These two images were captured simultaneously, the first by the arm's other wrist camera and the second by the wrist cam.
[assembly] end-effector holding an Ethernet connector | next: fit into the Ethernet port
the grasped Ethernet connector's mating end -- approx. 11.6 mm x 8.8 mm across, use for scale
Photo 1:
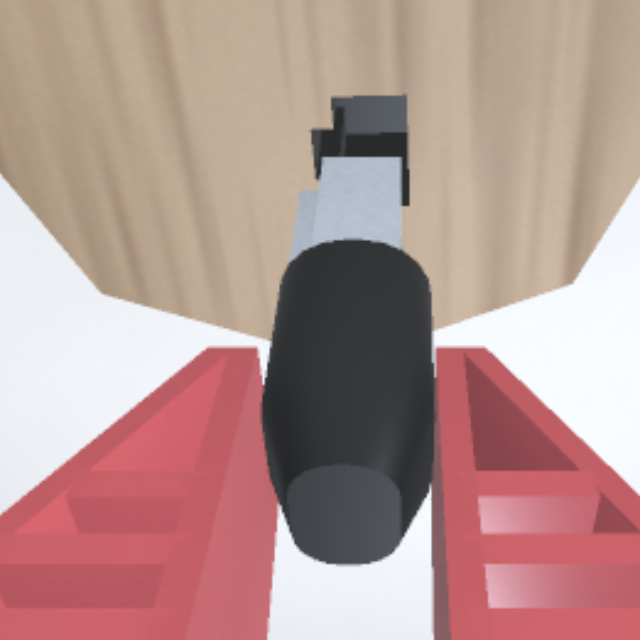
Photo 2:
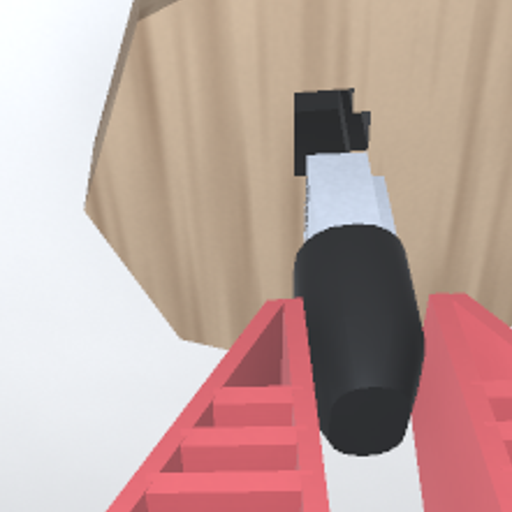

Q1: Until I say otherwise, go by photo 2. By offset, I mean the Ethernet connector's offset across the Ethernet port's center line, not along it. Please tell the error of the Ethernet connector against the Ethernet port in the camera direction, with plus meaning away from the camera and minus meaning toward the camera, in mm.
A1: +1 mm
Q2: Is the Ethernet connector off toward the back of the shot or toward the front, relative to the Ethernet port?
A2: Toward the back
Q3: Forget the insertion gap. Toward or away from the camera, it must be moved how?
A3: Toward the camera
